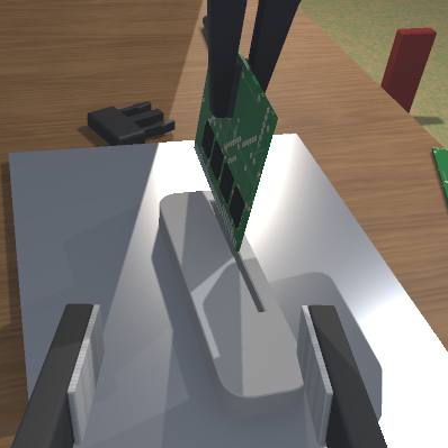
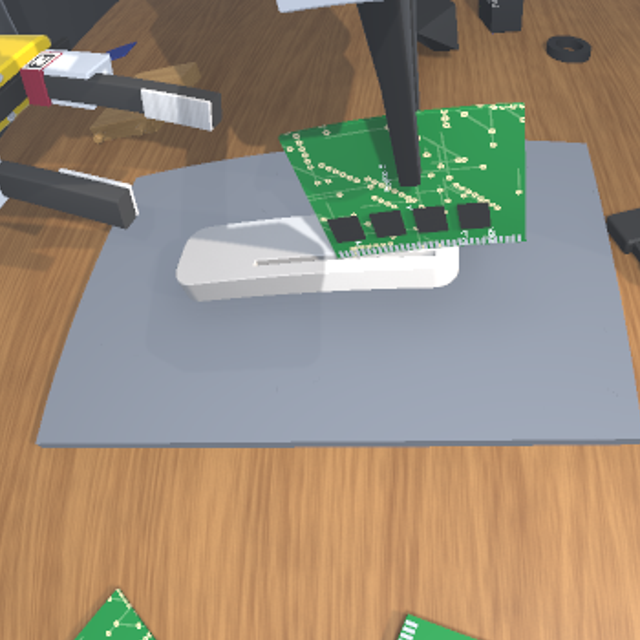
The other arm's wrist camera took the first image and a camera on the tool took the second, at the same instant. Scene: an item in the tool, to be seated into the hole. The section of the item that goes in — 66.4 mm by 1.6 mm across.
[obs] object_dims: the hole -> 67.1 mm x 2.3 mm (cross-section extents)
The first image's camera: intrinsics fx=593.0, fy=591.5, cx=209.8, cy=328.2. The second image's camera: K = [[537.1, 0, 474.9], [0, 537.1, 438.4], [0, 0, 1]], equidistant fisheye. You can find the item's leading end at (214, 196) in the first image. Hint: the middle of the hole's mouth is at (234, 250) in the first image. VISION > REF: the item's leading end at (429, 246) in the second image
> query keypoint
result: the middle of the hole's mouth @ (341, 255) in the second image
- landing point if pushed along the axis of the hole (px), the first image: (214, 202)
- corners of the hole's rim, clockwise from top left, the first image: (209, 201), (215, 201), (264, 309), (258, 310)
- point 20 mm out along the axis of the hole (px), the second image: (330, 217)
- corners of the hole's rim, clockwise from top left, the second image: (257, 260), (433, 249), (433, 254), (256, 264)
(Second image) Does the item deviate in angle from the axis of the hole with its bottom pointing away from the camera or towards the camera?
away
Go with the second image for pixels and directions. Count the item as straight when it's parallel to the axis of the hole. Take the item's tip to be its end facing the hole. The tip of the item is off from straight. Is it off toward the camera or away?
away
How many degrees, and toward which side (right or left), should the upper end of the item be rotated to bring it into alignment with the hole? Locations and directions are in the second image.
6° to the right
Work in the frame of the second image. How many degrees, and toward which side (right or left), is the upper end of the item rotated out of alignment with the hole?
6° to the left
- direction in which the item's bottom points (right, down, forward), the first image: [-0.17, 0.61, 0.77]
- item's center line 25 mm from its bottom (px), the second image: (417, 198)
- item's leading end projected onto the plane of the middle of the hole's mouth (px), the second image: (430, 253)
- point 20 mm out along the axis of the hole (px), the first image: (240, 208)
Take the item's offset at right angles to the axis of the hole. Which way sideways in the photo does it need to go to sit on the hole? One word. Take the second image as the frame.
left
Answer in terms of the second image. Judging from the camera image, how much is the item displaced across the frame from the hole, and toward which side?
31.1 mm toward the right
